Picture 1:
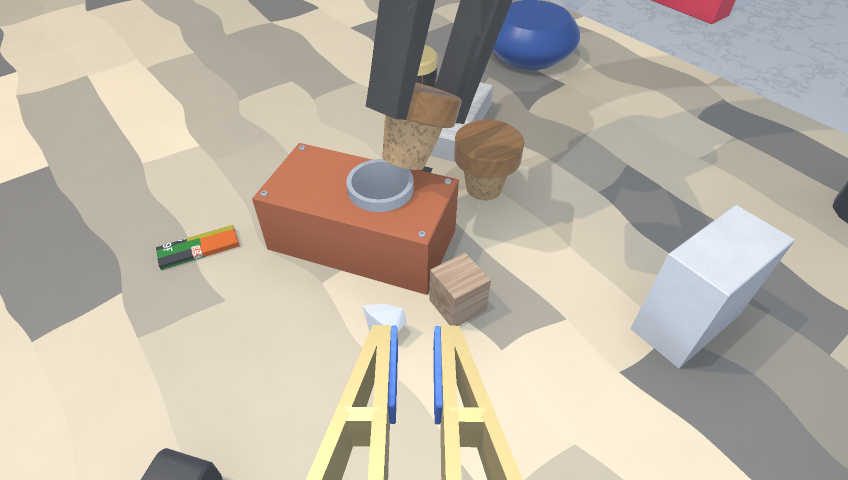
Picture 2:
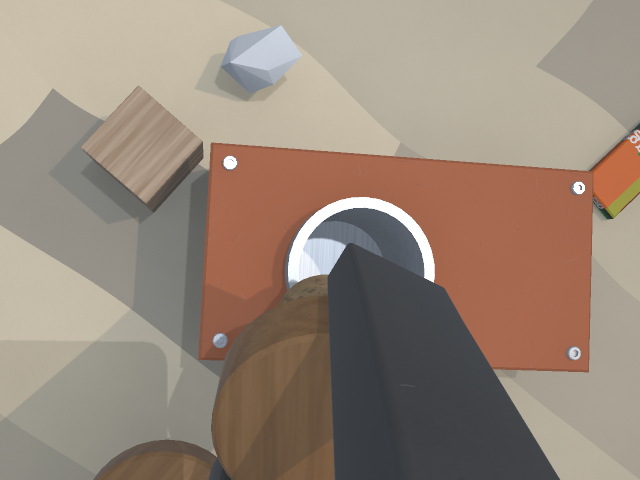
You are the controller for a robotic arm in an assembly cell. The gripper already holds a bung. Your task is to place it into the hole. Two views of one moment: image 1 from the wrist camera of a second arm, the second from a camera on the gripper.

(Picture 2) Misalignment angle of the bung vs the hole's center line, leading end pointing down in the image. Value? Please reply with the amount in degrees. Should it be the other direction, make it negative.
-28

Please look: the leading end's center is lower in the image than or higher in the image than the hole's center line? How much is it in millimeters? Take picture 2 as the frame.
Lower, 12.2 mm

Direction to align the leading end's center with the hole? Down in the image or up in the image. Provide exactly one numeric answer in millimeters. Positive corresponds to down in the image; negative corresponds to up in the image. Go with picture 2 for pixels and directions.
-12.2

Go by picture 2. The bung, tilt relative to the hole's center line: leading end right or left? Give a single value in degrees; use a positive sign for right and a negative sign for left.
8

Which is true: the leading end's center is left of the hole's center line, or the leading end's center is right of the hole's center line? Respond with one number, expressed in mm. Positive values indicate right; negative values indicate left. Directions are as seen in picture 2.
-10.7

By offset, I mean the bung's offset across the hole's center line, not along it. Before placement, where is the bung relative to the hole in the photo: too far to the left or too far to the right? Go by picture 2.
It's too far to the left.
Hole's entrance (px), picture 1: x=380, y=179
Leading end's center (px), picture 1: x=403, y=162
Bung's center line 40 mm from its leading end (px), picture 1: x=420, y=96
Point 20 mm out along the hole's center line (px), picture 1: x=378, y=153
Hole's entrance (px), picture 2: x=362, y=271
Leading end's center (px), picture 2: x=326, y=318
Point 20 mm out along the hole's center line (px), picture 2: x=379, y=270
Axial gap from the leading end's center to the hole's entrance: 6.4 mm
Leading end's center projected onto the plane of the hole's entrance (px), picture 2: x=322, y=317
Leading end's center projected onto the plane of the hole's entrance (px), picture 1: x=403, y=170

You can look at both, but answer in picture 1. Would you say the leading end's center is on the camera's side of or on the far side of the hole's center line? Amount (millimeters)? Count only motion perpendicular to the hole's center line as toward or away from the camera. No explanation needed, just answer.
Far side, 7.6 mm

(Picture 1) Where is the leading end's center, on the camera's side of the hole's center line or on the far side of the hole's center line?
Far side
